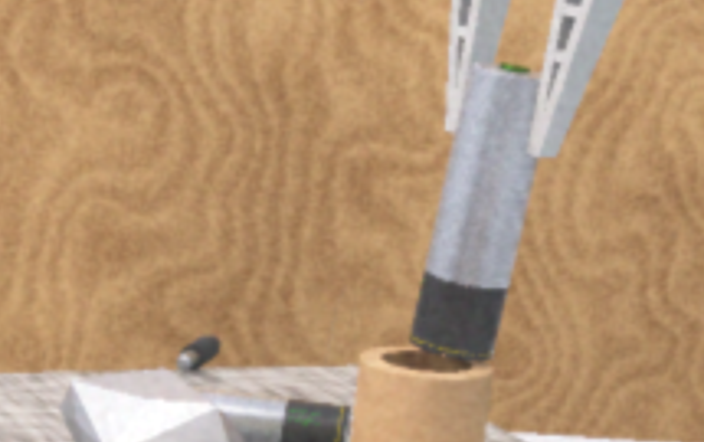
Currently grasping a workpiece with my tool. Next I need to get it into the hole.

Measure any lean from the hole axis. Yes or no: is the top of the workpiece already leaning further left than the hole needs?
no
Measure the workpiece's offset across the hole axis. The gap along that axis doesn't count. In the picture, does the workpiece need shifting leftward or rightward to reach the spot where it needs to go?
It needs shifting leftward.
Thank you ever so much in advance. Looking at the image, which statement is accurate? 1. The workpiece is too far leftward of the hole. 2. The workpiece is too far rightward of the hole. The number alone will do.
2
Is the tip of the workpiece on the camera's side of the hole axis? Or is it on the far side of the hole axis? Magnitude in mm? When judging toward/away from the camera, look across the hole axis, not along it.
Can't tell exactly from this view: probably between 1 mm to the far side and 17 mm to the far side. A closer look or another angle would help.
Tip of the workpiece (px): (450, 349)
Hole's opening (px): (426, 361)
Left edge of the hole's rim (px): (380, 356)
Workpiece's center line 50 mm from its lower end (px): (495, 152)
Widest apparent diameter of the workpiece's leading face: 86 px
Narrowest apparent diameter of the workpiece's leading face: 18 px
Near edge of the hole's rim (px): (425, 371)
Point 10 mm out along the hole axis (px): (431, 322)
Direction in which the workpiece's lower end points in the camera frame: [-0.16, 0.94, 0.29]
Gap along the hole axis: 2 mm
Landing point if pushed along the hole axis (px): (449, 357)
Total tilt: 6.0 degrees
